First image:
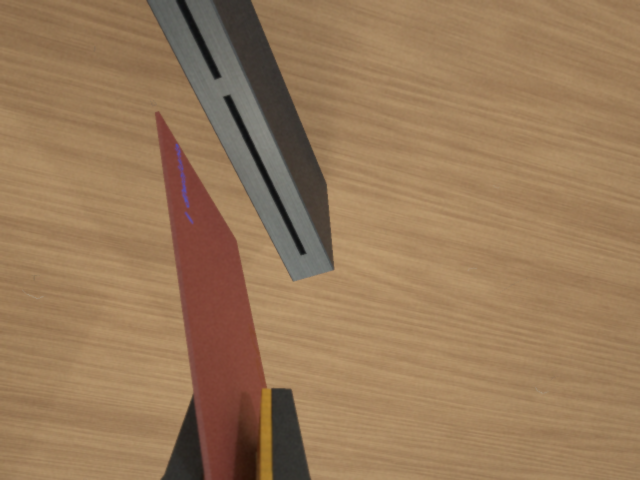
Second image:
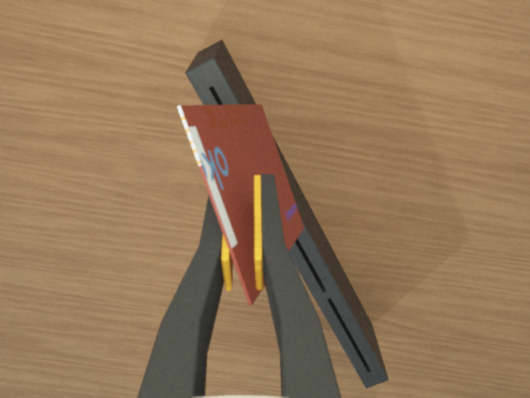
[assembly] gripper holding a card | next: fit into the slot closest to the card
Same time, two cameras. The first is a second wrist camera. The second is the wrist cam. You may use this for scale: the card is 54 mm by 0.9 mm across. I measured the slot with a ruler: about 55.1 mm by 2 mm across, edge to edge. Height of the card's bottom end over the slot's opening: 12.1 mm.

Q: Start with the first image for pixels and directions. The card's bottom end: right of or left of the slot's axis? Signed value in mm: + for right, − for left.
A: -17.1
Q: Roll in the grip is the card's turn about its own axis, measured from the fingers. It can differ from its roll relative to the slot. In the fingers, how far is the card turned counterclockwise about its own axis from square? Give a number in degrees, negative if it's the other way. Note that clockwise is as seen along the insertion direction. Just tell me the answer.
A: 19
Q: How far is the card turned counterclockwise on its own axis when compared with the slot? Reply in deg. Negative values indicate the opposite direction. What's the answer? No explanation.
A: -5
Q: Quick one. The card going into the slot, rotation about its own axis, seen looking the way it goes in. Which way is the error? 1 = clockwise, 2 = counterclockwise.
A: 1
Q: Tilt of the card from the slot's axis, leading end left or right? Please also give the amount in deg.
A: Left, 14°
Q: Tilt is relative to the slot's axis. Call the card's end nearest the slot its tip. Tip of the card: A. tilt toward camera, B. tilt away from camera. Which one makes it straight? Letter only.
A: B
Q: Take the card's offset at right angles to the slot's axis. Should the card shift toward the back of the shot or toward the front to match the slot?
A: Toward the back
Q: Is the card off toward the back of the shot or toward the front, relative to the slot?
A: Toward the front
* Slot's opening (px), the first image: (269, 183)
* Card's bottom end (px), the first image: (201, 185)
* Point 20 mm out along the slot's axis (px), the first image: (267, 229)
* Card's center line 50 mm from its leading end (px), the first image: (235, 372)
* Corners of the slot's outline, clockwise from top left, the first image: (223, 98), (230, 95), (306, 252), (300, 254)
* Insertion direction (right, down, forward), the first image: [-0.04, -0.64, 0.77]
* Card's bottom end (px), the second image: (282, 167)
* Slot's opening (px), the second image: (242, 143)
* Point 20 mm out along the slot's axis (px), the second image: (240, 160)
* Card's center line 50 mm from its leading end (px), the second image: (251, 185)
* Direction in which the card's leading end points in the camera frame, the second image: [0.23, -0.18, 0.96]
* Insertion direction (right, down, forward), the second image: [-0.01, -0.44, 0.90]
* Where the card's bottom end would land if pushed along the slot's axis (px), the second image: (281, 156)
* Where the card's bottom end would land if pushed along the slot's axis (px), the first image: (206, 158)
